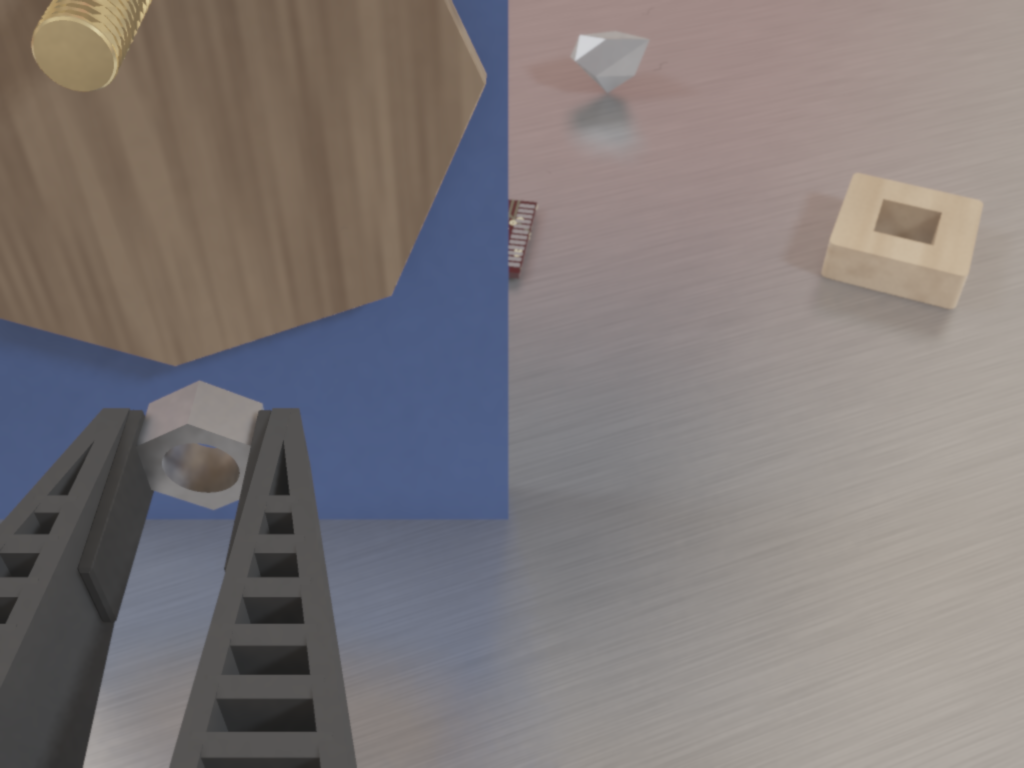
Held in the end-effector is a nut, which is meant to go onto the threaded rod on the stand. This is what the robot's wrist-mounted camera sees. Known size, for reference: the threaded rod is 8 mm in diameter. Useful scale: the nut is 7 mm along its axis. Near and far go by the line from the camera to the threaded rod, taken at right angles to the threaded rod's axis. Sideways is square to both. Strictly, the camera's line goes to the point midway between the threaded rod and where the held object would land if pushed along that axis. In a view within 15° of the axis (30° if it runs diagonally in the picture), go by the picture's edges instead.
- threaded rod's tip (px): (73, 56)
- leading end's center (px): (212, 423)
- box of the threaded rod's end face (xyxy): [31, 18, 115, 92]
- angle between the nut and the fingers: 0°
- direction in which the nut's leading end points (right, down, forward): [0.00, -0.71, 0.70]
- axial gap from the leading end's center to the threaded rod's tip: 7.2 mm
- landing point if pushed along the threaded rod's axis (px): (223, 379)
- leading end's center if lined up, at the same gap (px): (51, 97)
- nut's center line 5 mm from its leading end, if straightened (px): (204, 456)

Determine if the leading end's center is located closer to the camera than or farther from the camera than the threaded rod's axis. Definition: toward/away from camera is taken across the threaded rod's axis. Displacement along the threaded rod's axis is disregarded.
farther

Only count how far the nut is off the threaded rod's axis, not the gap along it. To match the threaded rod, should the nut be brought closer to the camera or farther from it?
Closer

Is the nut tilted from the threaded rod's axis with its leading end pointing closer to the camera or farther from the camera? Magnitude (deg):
0°
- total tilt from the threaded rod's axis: 0°
